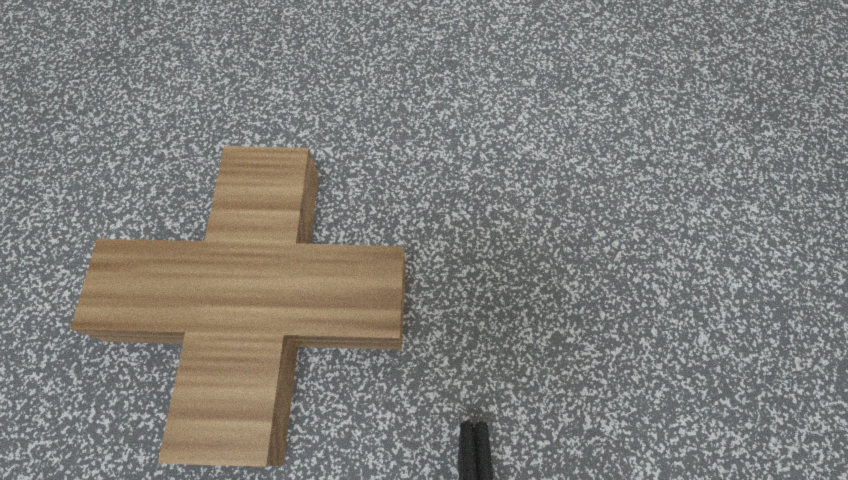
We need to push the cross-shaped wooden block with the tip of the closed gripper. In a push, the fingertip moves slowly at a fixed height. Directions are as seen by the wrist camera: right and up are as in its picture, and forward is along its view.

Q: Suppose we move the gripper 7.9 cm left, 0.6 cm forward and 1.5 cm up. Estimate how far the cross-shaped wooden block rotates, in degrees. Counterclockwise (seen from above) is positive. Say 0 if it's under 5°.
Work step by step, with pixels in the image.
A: The push goes from (472, 438) to (191, 376).
In the image, it goes mostly left.
The center of mass is at (251, 295).
The push's line passes below the center of mass.
Pushing left, below the center of mass, turns it clockwise.
Answer: -28

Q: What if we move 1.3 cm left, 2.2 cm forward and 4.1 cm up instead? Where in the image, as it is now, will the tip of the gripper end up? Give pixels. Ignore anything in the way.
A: (424, 281)
